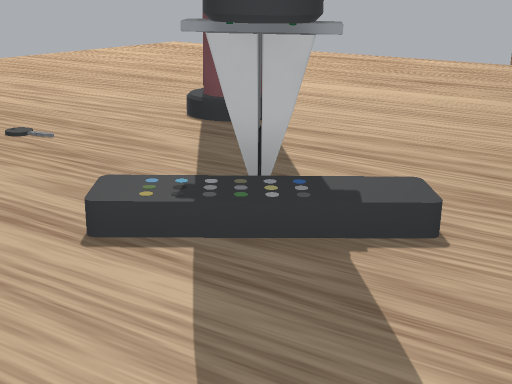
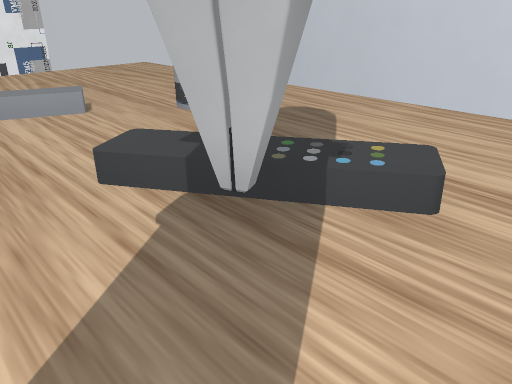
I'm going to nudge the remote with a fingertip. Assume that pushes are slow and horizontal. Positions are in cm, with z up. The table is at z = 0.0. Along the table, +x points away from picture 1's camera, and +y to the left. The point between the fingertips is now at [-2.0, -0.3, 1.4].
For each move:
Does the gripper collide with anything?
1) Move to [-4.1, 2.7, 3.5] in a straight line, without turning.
No
